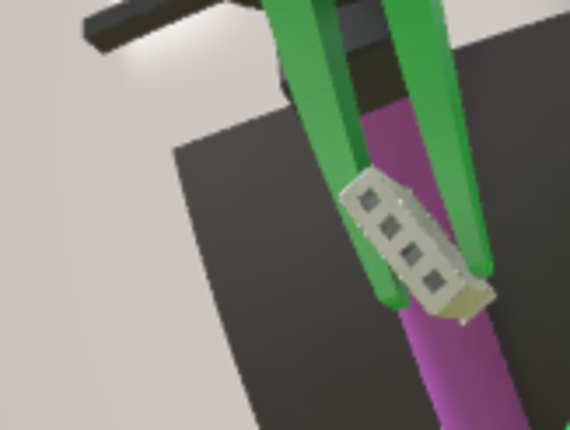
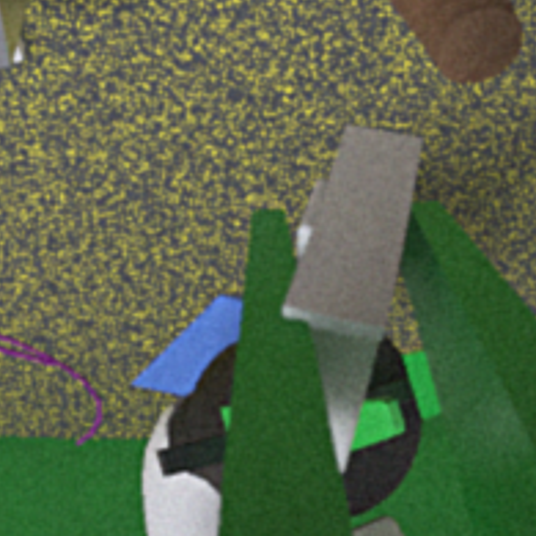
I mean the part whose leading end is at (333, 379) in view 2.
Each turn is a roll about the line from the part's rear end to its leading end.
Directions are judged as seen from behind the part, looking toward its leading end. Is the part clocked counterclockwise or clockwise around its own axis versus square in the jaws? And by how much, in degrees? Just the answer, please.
Clockwise, 20°
